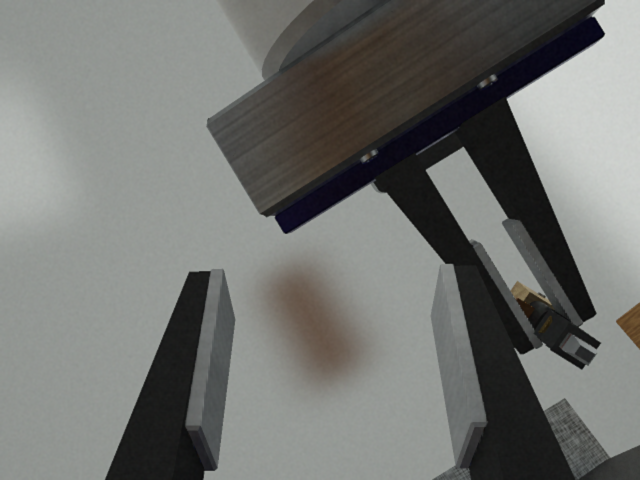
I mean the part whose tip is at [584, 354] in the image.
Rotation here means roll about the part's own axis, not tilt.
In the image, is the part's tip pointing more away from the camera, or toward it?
Toward

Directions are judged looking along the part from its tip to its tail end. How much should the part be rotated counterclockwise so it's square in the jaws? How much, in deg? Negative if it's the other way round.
-27

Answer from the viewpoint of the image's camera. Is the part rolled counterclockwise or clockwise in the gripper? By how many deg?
Counterclockwise, 27°

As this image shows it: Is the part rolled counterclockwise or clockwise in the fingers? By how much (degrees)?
Counterclockwise, 27°
